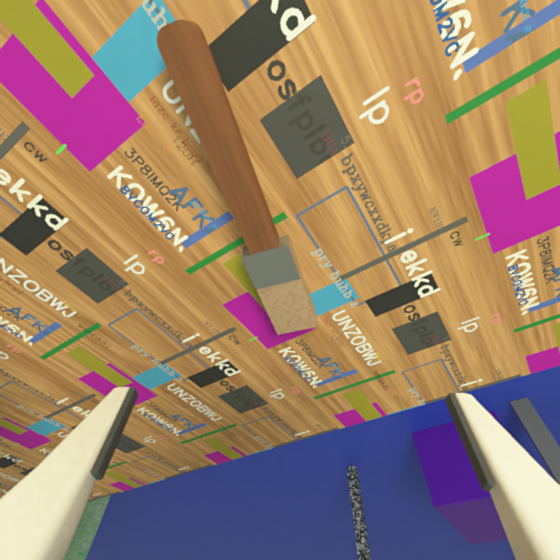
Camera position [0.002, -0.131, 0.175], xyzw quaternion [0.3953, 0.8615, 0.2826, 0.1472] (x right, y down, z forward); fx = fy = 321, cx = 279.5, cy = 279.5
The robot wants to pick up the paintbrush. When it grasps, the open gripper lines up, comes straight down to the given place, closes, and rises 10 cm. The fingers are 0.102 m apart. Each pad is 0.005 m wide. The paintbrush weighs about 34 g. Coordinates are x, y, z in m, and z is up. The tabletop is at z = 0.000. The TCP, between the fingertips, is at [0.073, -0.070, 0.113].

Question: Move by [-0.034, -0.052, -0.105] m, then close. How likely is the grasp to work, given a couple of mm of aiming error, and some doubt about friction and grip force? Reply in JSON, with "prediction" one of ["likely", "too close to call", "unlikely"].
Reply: {"prediction": "likely"}
